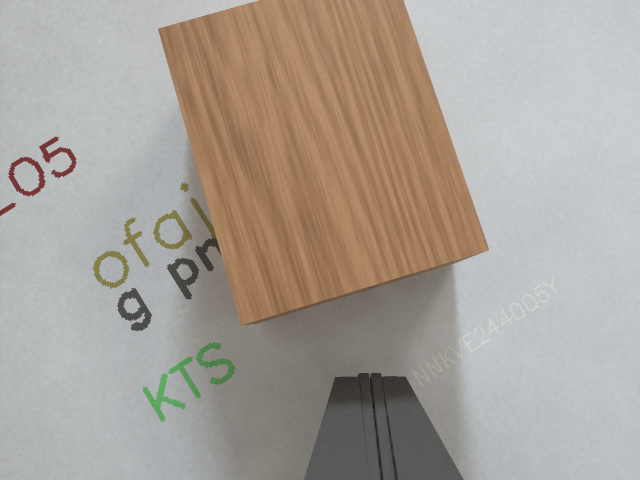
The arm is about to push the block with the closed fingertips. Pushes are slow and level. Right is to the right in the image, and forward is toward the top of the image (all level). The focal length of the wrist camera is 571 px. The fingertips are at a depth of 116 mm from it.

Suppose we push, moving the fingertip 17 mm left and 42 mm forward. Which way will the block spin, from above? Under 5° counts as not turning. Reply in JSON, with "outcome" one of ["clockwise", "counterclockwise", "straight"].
{"outcome": "clockwise"}

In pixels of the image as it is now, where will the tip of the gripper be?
(286, 193)

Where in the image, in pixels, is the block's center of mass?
(319, 157)
